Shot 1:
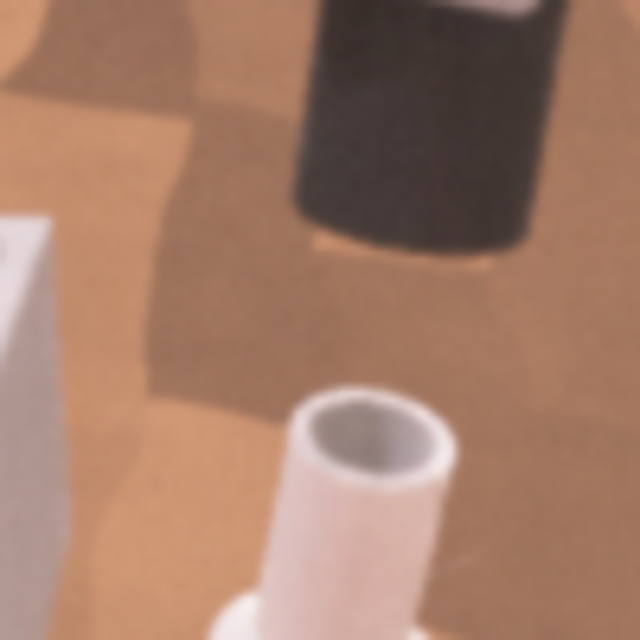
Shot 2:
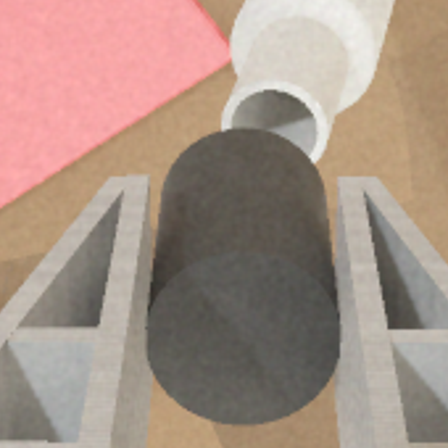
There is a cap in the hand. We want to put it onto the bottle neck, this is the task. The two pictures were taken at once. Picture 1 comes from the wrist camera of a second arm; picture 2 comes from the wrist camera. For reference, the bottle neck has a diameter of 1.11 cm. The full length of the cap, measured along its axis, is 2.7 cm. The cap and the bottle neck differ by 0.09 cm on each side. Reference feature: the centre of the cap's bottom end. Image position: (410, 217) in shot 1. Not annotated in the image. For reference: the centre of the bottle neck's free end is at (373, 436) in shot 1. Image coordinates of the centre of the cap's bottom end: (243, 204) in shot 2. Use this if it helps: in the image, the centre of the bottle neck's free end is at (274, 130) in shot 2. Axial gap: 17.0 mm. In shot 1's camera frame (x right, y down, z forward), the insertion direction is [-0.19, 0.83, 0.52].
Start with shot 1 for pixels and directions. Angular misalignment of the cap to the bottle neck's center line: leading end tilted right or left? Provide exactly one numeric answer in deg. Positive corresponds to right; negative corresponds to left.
+3

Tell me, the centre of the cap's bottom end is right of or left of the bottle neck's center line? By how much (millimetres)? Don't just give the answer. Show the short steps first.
Leading end at (410, 217), bottle neck at (373, 436)
Gap along the axis ≈ 17.0 mm
Pushed straight on, it lands at (363, 433)
Its miss has a component of 10.4 px left
Scale that way ≈ 14.86 px/mm
Offset = 10.4 / 14.86 = 0.7 mm
Answer: Left, 0.7 mm

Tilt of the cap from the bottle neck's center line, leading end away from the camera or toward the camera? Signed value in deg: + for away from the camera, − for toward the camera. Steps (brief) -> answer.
Leading end at (410, 217)
10 mm back along its center line: (433, 67)
If it were straight, that would be at (439, 80)
The difference has a component of 14.1 px away from the camera
At about 7.13 px/mm, that's 14.1 / 7.13 = 2.0 mm
Its rear end leans asin(2.0 / 10) = 12° that way, so its leading end points toward the camera
Answer: -12

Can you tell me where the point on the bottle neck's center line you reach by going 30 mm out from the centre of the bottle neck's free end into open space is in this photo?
(459, 41)

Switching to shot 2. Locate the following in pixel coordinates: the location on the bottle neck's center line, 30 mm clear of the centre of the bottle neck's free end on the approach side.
(217, 282)

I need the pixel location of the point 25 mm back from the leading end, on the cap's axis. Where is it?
(243, 328)

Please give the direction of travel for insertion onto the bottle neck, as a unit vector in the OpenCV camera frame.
[0.18, -0.50, 0.85]

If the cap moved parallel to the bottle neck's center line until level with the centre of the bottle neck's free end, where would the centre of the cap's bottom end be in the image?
(273, 123)
